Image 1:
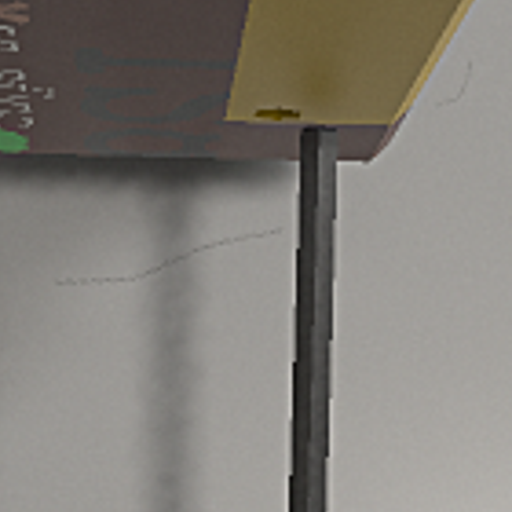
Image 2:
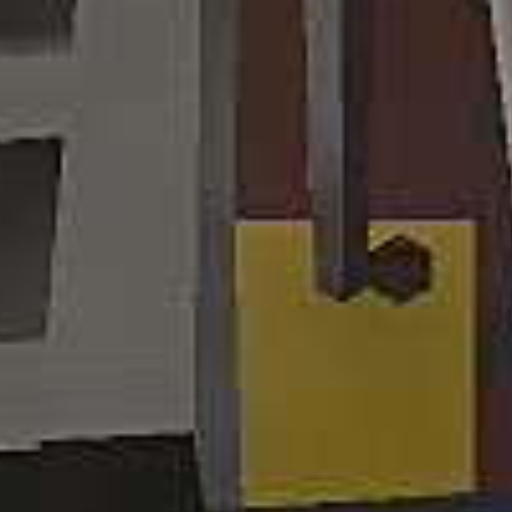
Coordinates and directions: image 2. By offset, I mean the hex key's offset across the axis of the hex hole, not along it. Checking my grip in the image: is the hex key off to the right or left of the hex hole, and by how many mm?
Left, 3 mm

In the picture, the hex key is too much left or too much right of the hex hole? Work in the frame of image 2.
Too much left

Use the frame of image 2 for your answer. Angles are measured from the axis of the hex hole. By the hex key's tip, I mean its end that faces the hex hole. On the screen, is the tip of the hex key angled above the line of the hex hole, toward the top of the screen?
No

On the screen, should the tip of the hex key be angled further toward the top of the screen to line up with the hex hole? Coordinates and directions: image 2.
Yes

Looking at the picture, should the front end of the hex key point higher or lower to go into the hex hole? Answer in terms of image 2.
higher
